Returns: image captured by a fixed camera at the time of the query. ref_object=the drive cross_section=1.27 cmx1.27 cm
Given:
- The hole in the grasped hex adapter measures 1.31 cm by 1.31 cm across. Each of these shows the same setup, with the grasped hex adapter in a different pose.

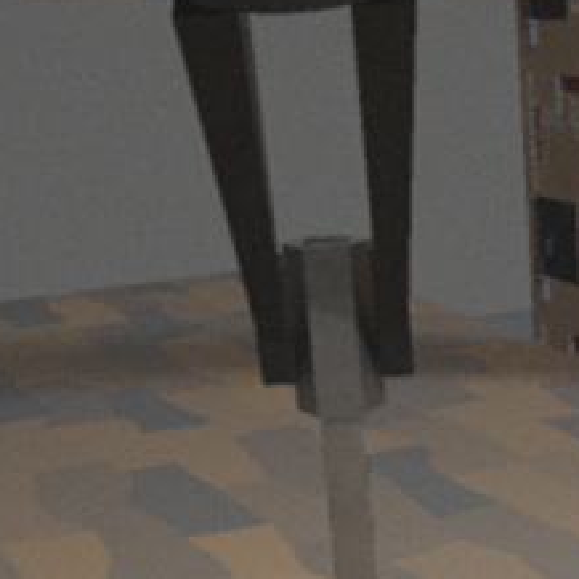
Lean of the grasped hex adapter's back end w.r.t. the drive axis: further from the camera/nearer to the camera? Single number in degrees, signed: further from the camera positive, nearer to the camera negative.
0
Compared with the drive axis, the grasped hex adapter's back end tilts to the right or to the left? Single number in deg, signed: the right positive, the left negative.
0
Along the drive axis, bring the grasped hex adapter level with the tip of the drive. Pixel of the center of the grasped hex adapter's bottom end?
(342, 418)

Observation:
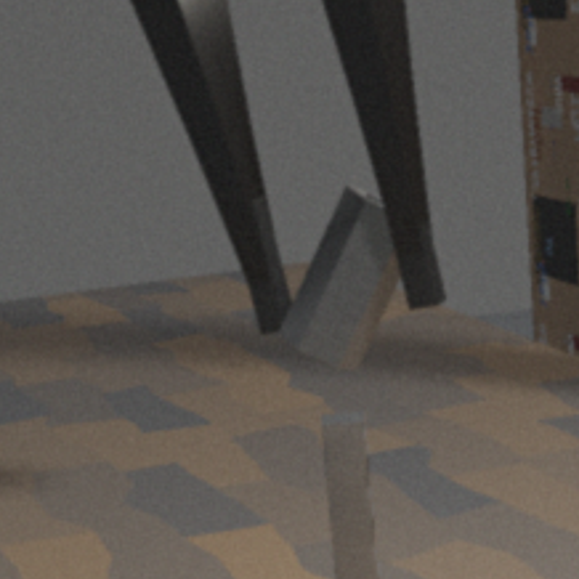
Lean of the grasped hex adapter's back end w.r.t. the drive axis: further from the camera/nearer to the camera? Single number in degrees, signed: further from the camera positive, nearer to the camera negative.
0
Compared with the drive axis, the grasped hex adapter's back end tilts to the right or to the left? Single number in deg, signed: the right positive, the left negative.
30
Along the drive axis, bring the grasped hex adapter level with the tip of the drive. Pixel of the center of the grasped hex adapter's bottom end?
(322, 403)

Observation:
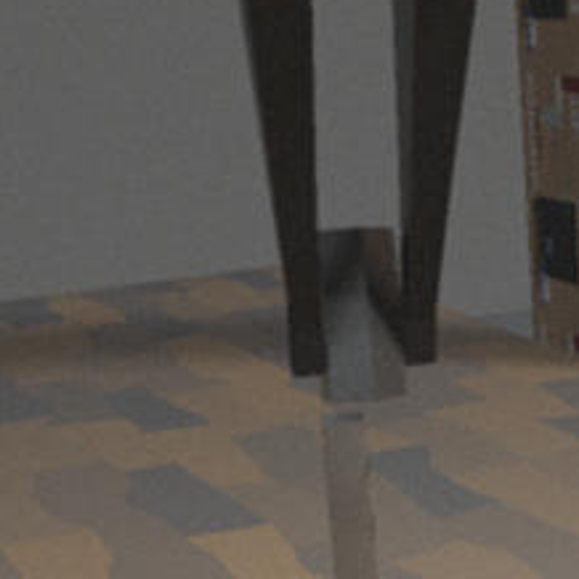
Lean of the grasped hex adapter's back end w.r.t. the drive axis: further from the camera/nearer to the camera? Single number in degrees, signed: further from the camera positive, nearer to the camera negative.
14
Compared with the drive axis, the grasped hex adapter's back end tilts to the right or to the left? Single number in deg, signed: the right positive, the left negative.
1
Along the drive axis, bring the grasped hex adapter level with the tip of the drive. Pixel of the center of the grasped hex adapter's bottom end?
(365, 415)
